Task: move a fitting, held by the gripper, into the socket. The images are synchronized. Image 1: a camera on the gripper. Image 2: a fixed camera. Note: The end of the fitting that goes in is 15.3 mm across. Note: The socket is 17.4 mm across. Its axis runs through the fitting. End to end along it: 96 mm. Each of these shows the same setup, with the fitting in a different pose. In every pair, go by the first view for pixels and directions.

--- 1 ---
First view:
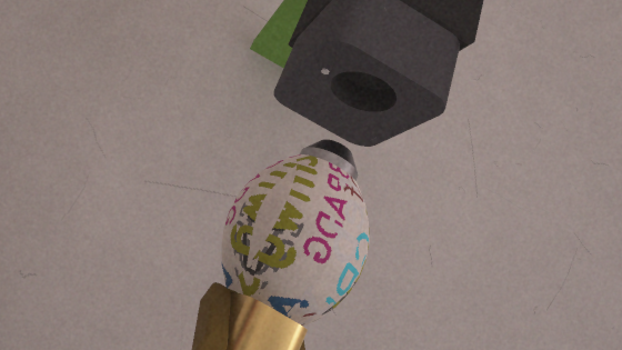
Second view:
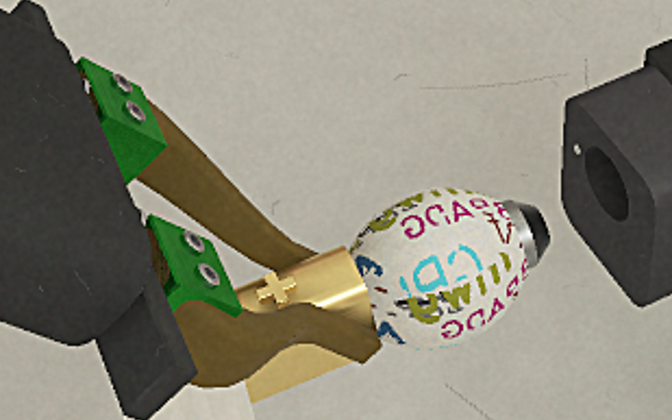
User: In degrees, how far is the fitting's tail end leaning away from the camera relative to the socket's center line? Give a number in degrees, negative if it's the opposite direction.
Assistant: 1.6
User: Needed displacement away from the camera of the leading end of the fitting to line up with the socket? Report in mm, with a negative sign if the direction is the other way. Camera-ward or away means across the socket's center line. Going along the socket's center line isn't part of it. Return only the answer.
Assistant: -3.9
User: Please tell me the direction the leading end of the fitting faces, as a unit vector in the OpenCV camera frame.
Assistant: [0.45, -0.80, 0.40]

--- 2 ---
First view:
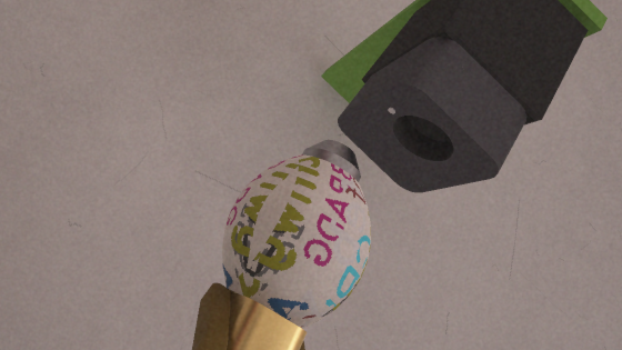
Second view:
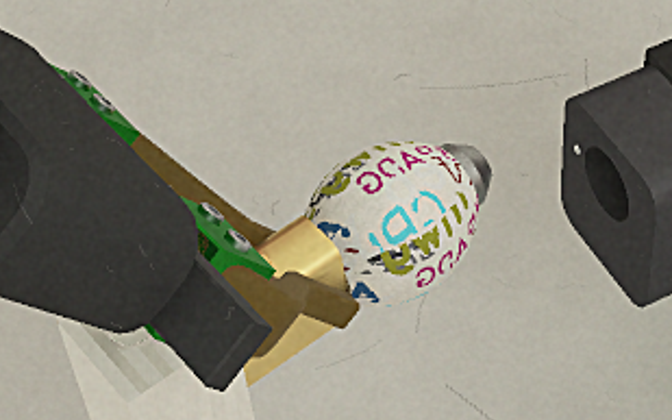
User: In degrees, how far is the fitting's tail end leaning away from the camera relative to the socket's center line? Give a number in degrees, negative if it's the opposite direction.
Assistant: 5.7
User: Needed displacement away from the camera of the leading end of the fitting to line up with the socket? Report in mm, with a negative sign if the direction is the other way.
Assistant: 7.3
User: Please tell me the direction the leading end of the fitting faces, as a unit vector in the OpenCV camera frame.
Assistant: [0.47, -0.80, 0.38]

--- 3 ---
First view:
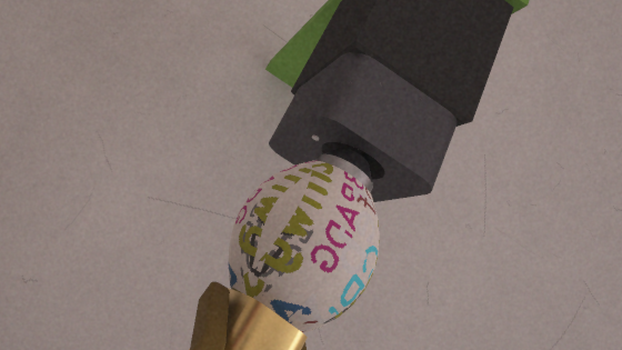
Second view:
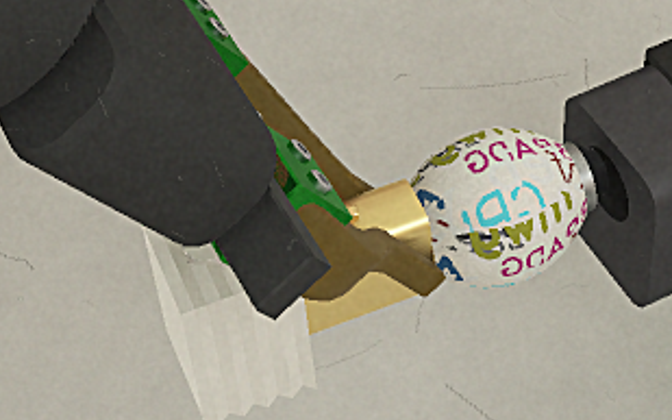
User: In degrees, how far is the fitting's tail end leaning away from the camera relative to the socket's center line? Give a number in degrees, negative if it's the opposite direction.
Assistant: -1.0
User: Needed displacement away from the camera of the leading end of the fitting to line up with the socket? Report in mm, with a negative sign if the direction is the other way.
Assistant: 4.0
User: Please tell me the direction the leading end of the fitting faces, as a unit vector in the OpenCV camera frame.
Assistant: [0.54, -0.75, 0.37]

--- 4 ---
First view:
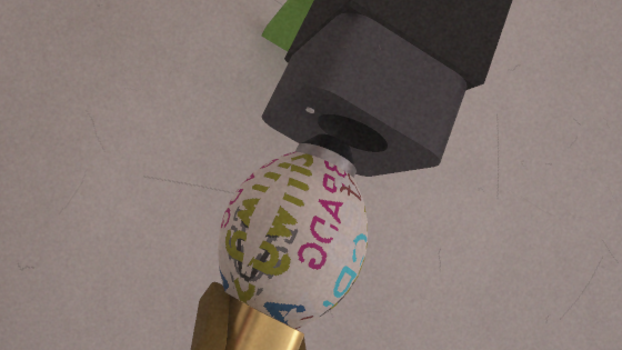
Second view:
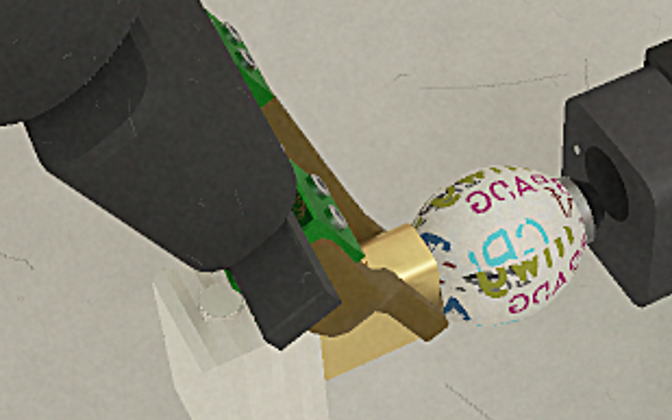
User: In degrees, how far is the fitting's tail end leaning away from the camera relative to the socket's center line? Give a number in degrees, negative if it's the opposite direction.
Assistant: 0.0
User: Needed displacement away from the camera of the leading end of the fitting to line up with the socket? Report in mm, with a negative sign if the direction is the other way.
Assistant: -4.9
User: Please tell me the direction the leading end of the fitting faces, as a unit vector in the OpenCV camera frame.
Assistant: [0.43, -0.84, 0.31]
